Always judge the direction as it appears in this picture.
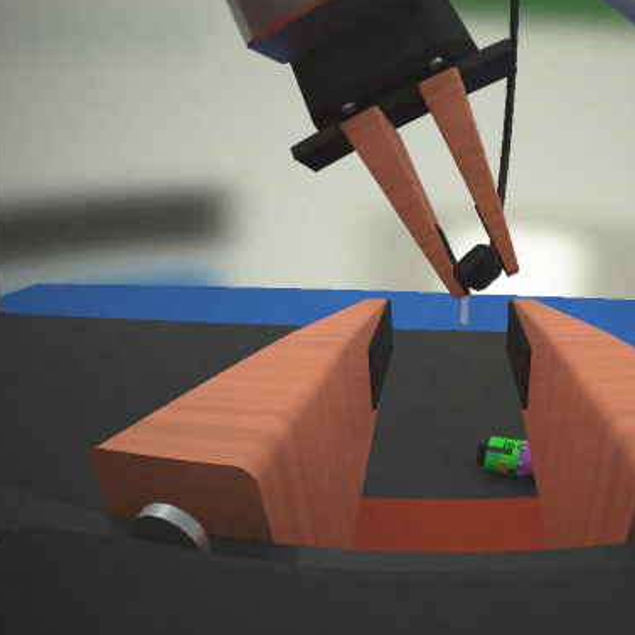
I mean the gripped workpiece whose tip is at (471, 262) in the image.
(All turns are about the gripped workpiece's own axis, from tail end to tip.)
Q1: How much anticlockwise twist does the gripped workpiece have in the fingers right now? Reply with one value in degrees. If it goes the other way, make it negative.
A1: 18

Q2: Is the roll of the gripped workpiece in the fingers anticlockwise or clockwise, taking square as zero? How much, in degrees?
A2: Anticlockwise, 18 degrees
